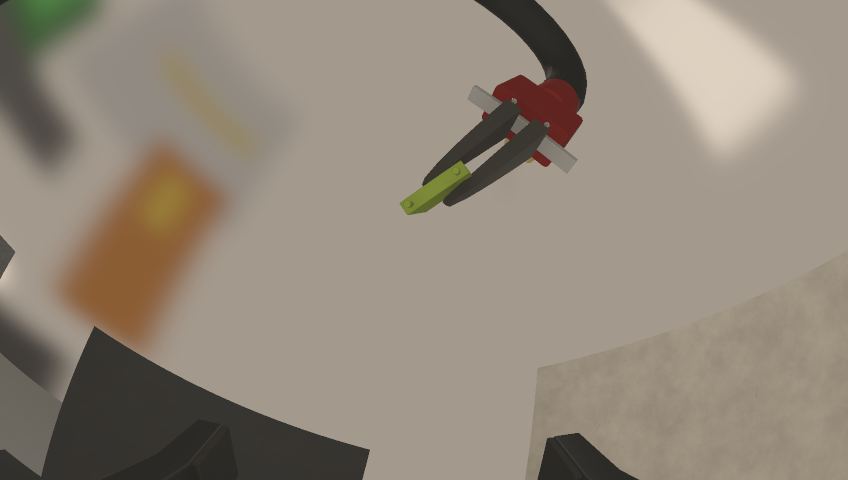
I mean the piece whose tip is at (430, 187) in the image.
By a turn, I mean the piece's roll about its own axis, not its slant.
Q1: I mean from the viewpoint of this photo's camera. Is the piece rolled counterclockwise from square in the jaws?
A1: No
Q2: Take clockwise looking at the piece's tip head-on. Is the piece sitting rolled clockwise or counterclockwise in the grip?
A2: Clockwise
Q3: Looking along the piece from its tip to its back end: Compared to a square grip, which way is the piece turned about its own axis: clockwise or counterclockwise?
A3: Clockwise
